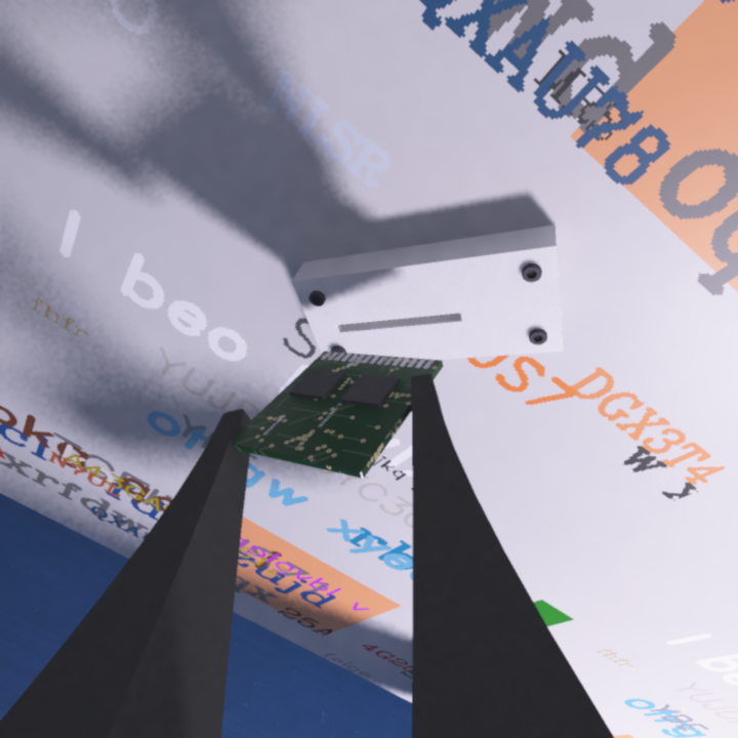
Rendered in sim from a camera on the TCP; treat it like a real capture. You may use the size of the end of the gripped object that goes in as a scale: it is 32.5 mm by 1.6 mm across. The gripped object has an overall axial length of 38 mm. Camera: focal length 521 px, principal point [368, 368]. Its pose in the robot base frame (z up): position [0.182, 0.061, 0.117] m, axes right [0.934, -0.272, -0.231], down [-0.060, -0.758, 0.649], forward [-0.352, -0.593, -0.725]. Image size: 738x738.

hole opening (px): [396, 323]
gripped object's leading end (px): [380, 357]
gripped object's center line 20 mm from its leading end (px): [337, 406]
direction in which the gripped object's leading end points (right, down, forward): [0.47, -0.53, 0.70]
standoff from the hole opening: 14 mm
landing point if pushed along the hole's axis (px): [391, 324]
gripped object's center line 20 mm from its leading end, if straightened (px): [360, 417]

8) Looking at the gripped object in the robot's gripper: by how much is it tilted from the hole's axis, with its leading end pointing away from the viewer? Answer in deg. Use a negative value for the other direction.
1

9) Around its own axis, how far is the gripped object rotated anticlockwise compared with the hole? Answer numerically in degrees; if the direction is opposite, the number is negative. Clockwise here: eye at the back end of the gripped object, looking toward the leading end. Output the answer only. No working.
0

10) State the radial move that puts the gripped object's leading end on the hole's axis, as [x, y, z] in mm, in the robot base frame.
[1.4, 0.3, 0.0]

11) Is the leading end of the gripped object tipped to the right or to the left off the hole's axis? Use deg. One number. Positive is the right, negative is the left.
16

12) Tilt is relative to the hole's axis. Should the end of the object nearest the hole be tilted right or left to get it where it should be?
left

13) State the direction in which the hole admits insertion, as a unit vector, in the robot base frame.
[0.00, 0.00, -1.00]

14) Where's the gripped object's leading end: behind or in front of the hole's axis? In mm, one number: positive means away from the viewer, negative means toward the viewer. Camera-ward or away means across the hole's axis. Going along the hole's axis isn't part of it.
1

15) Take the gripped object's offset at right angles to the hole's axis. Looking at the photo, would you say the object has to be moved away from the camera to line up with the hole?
No

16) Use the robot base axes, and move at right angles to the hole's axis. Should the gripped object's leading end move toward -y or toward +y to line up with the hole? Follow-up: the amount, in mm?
0 mm

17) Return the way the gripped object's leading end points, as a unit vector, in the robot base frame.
[0.23, -0.14, -0.96]

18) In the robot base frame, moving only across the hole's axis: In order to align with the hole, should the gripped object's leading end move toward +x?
yes
